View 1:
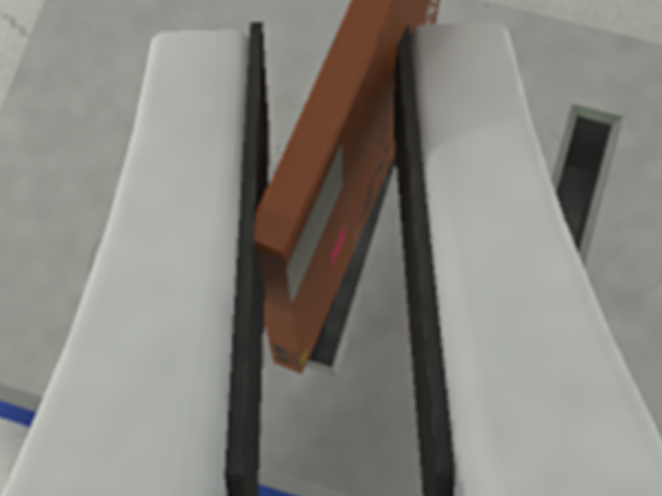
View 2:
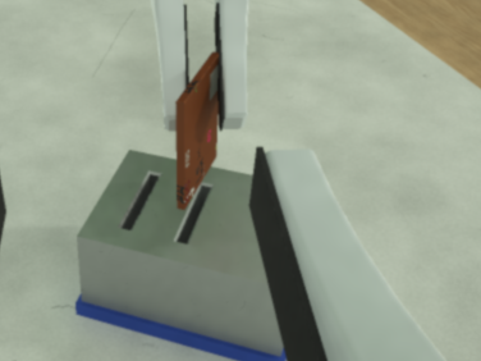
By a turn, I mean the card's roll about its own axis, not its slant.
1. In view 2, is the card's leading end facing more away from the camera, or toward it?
Away
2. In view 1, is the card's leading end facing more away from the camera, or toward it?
Away
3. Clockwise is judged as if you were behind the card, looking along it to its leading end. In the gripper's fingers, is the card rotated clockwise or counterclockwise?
Clockwise
